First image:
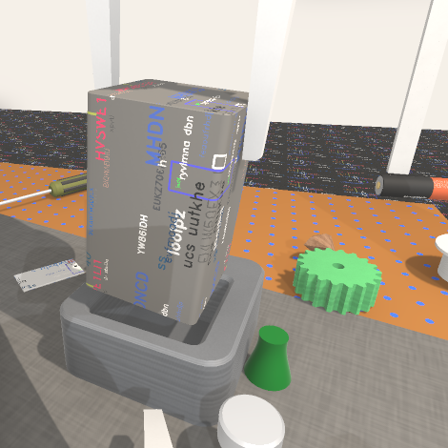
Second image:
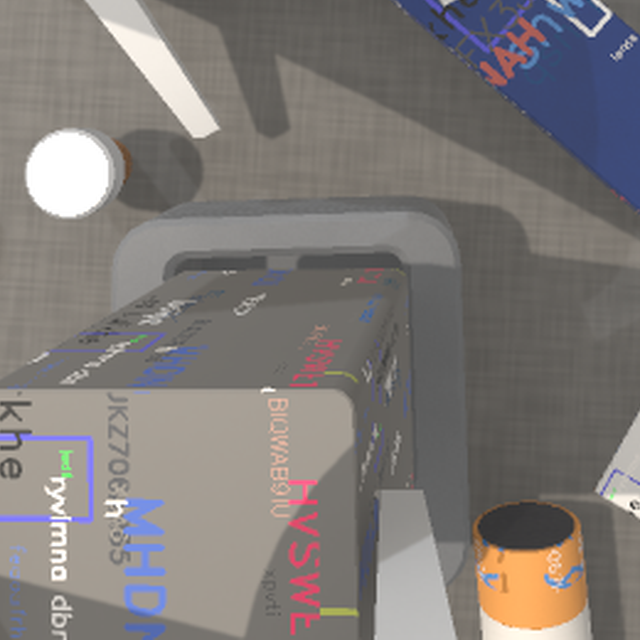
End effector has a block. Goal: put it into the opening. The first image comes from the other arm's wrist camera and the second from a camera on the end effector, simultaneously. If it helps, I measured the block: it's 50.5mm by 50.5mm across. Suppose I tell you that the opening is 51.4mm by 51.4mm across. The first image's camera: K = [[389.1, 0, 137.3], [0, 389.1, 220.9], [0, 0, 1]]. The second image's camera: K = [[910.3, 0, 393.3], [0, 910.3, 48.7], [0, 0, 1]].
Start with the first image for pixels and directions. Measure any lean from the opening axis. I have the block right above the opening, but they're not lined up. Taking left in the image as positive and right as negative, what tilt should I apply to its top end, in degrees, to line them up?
4.6°
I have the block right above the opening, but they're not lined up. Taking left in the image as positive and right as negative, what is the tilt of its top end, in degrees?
-4.6°
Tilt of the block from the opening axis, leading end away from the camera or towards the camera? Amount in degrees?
2.7 degrees away
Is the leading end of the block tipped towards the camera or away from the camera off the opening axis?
away
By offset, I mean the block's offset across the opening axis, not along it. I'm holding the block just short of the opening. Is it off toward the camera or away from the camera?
It's off away from the camera.
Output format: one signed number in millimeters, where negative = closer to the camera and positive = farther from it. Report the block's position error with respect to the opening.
1.2
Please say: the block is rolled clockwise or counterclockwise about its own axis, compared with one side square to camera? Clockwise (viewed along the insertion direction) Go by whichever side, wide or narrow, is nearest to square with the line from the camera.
clockwise
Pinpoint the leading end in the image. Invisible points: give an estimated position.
[160, 274]
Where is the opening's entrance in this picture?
[162, 292]
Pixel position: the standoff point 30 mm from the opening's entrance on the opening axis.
[163, 234]
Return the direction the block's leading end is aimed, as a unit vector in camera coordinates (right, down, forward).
[-0.07, 0.89, 0.46]
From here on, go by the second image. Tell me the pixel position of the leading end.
[292, 389]
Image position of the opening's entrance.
[289, 373]
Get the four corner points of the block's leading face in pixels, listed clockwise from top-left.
[175, 270], [407, 267], [414, 512], [179, 509]
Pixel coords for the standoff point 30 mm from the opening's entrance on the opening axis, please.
[270, 423]
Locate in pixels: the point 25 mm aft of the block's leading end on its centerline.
[264, 432]
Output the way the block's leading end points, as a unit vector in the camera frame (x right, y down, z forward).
[0.10, 0.05, 0.99]
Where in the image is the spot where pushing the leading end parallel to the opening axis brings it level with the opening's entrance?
[297, 376]
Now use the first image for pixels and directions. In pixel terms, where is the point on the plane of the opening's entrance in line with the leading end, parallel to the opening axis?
[159, 290]
